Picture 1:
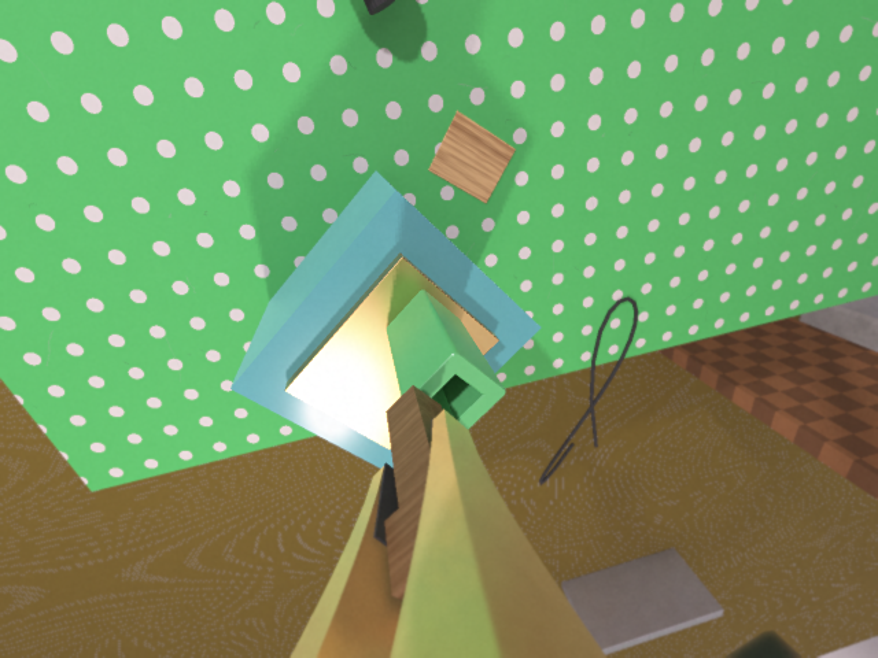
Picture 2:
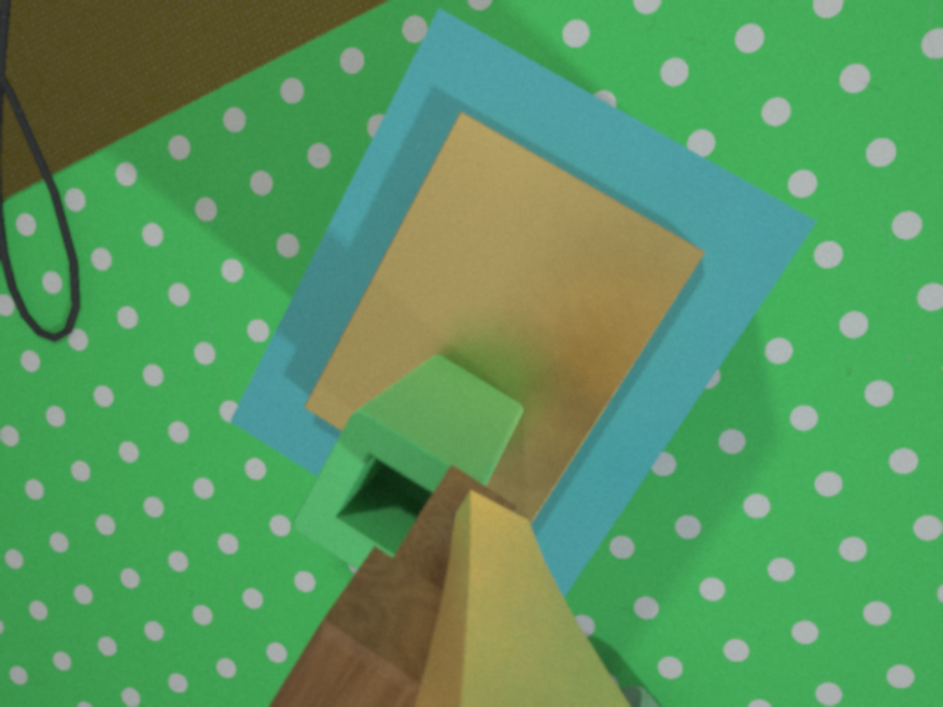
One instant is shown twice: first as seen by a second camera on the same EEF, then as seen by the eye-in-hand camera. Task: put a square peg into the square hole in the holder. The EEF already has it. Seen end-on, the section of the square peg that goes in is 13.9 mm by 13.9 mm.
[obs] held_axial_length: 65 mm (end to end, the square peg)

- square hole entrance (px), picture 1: [455, 399]
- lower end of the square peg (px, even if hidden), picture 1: [413, 406]
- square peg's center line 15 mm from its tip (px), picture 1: [419, 434]
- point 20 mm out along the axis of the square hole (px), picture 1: [471, 434]
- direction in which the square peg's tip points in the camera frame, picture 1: [-0.18, -0.43, 0.89]
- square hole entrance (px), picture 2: [384, 508]
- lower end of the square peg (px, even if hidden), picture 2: [465, 513]
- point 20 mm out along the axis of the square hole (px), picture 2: [349, 550]
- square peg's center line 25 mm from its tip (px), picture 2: [436, 573]
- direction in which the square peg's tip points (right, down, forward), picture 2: [0.17, -0.17, 0.97]
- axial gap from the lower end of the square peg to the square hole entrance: 4 mm
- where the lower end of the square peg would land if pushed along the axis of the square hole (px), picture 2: [469, 504]
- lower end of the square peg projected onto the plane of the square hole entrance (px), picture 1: [411, 399]

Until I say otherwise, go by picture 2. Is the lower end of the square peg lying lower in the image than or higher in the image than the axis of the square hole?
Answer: higher

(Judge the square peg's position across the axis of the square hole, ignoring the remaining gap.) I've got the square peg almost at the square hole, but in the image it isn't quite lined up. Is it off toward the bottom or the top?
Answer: top

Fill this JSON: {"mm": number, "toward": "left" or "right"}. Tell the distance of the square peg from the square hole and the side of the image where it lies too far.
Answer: {"mm": 17, "toward": "right"}

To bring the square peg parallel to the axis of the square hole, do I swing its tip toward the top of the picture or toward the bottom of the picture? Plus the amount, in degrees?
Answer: 1 deg down

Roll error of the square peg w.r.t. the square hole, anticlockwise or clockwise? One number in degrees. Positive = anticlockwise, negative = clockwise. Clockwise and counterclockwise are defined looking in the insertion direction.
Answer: -2

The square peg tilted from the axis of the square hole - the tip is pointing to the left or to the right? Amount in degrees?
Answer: 1 deg left

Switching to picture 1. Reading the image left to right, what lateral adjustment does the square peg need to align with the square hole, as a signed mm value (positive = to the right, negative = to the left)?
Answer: +16 mm

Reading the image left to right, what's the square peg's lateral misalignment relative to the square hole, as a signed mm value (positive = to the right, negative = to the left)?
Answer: -16 mm

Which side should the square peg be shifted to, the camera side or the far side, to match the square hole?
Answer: The far side, 7 mm.

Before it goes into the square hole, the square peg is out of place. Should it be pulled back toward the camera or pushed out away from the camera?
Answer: Pushed out
